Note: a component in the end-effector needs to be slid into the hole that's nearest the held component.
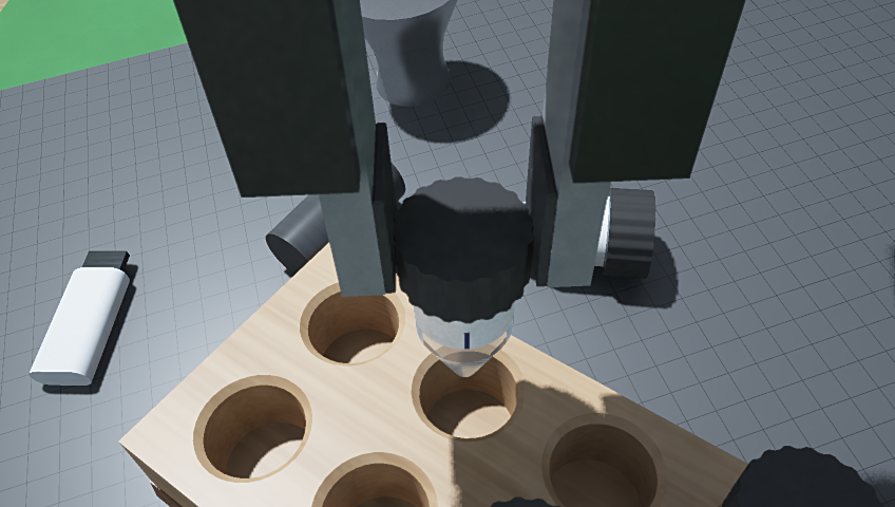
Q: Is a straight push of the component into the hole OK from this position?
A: Yes. It's lined up and straight, so slide it straight in.
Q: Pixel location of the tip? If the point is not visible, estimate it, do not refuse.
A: (465, 367)
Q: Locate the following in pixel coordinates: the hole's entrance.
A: (468, 388)
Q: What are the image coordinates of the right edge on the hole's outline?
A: (517, 388)
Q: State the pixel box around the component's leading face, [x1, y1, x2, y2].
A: [454, 358, 476, 377]
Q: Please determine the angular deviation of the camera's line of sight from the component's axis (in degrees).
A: 32°
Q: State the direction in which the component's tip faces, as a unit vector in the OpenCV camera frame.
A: [0.02, 0.65, 0.76]
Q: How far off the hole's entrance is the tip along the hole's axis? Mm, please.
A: 10.0 mm
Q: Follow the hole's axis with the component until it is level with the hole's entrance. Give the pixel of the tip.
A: (465, 387)
